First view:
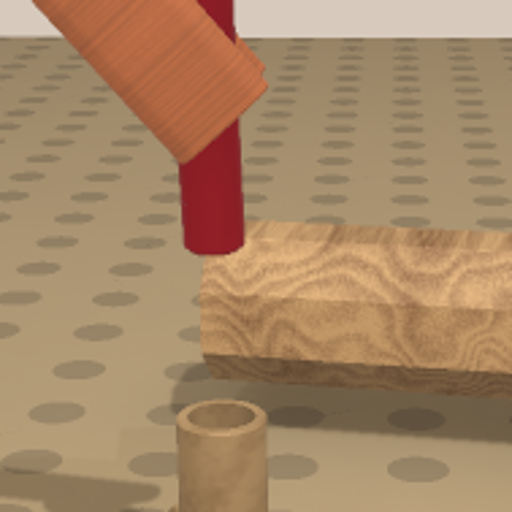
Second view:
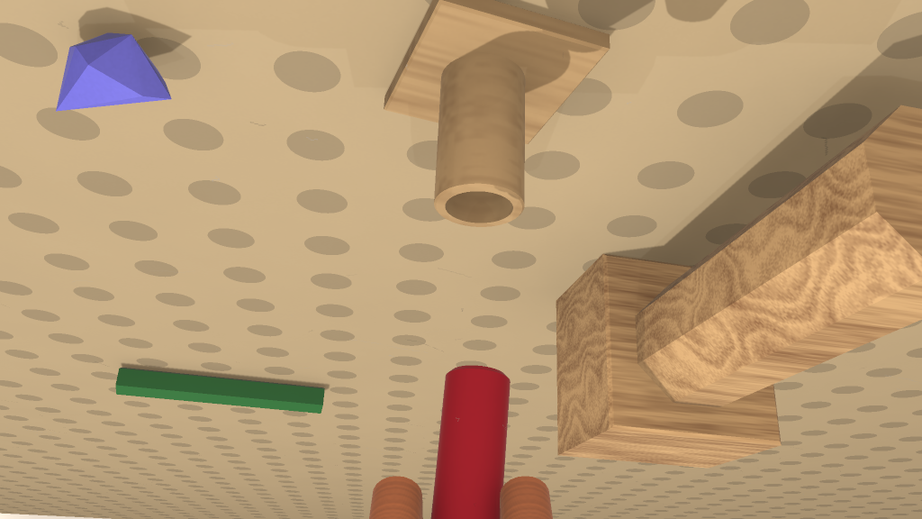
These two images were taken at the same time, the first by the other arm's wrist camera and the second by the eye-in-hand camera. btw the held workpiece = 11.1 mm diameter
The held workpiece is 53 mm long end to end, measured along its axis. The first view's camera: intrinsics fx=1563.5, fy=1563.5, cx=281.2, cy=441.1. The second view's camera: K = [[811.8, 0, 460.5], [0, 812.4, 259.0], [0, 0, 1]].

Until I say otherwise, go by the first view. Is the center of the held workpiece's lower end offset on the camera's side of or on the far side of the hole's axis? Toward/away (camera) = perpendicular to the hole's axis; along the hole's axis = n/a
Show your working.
The first view: tip at [214, 247], hole at [221, 415]
The second view: tip at [478, 374], hole at [479, 207]
Let g be the gap along the axis, d the offset away from the first view's camera, and s the offset to the right in the first view
s ≈ -0.4 mm
In the first view it looks 30.1 mm out along the axis: 0.92 g + 0.38 d = 30.1
In the second view it looks 0.8 mm across the axis (right is positive): 1.0 d + 0.01 s = 0.8
Solving: g = 32.4 mm, d = 0.8 mm
Final answer: Far side
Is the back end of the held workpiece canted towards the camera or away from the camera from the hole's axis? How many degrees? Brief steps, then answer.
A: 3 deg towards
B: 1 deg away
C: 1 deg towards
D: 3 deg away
Tip at [214, 247]
10 mm back along its center line: [211, 193]
If it were straight, that would be at [213, 192]
The difference has a component of 0.8 px towards the camera
At about 1.44 px/mm, that's 0.8 / 1.44 = 0.6 mm
Its back end leans asin(0.6 / 10) = 3° that way, so its tip points away from the camera
Final answer: A
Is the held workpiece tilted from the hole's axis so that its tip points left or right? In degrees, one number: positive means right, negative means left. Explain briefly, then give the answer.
Tip at [214, 247]
10 mm back along its center line: [211, 193]
If it were straight, that would be at [213, 192]
The difference has a component of 1.7 px left
At about 5.69 px/mm, that's 1.7 / 5.69 = 0.3 mm
Its back end leans asin(0.3 / 10) = 2° that way, so its tip points right
Final answer: 2
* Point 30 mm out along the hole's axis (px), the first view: [217, 261]
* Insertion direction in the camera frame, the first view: [0.01, 0.92, 0.40]
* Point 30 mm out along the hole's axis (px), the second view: [474, 362]
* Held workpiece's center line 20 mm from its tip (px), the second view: [468, 493]
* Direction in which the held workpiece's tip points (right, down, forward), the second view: [0.09, -0.90, 0.43]
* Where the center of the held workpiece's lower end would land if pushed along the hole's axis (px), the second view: [483, 206]
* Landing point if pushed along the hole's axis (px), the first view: [219, 414]
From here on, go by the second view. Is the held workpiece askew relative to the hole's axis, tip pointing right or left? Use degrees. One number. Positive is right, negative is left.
3
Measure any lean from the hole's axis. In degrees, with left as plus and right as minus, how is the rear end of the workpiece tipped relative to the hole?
+3°
